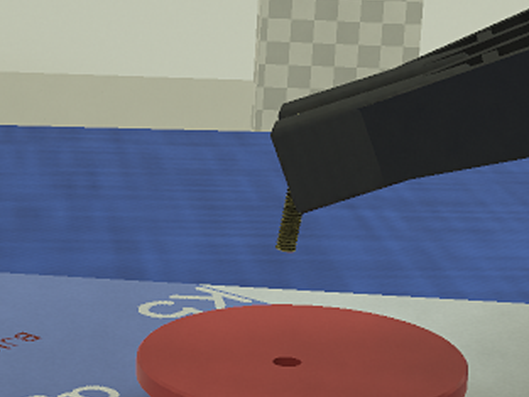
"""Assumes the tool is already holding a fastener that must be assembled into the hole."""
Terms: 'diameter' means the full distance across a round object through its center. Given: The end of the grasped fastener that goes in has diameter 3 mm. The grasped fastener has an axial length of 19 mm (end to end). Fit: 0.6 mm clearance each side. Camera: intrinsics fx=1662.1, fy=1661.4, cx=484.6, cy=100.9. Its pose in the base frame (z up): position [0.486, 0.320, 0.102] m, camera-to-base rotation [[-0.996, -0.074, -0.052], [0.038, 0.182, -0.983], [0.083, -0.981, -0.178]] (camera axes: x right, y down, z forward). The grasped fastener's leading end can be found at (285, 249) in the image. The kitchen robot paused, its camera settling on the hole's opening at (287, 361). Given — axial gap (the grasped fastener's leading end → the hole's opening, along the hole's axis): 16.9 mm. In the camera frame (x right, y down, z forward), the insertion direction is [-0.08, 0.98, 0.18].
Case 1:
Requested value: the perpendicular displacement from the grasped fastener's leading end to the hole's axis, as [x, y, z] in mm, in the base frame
[-1.2, -0.9, 0.0]
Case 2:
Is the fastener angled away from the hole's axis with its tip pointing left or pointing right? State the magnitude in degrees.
Left, 8°
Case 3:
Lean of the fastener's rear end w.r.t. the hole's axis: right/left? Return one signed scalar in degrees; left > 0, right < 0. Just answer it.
-8
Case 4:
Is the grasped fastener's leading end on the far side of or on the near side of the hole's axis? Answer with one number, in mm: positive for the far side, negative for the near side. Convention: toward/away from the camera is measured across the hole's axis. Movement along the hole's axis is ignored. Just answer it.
-1
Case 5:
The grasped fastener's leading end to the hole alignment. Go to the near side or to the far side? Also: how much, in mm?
Far side, 1 mm
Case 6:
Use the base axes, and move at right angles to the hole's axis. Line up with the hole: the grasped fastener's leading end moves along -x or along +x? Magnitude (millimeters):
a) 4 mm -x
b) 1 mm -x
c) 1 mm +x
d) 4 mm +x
b
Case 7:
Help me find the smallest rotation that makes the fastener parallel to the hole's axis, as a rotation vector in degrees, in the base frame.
[-2, 7, 0]
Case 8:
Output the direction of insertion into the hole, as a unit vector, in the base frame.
[0.00, 0.00, -1.00]
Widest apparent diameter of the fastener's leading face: 21 px
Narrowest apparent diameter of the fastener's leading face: 5 px
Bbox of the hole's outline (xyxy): [272, 357, 301, 366]
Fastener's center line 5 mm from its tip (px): (292, 215)
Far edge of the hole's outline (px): (287, 357)
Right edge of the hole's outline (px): (301, 362)
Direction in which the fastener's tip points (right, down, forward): [-0.21, 0.97, 0.13]
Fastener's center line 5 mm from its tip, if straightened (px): (287, 215)
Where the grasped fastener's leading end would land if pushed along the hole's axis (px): (278, 363)
